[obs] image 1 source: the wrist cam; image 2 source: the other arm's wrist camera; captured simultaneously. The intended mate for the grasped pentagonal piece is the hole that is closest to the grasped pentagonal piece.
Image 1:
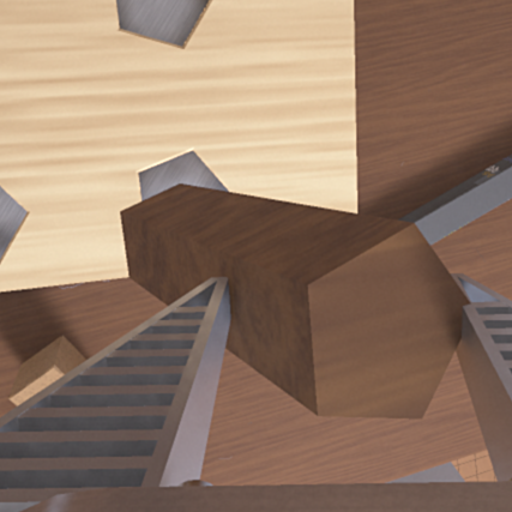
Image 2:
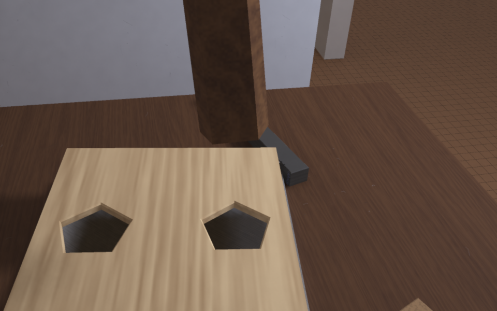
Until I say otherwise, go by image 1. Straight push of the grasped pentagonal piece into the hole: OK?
No. Tilt the grasped pentagonal piece's back end 15° left and 7° toward the bottom of the picture, pivoting on its leading end. Shift the grasped pentagonal piece 8.3 mm right and 3.2 mm toward the bottom of the picture. Then guide it straight in.
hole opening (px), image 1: (182, 198)
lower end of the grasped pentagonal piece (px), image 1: (169, 237)
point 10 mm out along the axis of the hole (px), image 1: (183, 202)
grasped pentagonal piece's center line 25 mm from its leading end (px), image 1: (192, 247)
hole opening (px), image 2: (236, 226)
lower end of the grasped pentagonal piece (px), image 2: (234, 131)
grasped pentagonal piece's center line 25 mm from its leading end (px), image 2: (229, 85)
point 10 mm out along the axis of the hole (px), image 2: (236, 214)
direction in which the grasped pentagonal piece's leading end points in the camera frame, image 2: [0.09, 0.92, 0.37]
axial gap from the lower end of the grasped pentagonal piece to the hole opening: 77.9 mm
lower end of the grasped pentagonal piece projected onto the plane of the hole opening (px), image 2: (231, 235)
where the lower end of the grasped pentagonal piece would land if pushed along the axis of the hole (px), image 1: (163, 192)
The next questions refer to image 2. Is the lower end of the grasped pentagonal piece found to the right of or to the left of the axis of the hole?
left
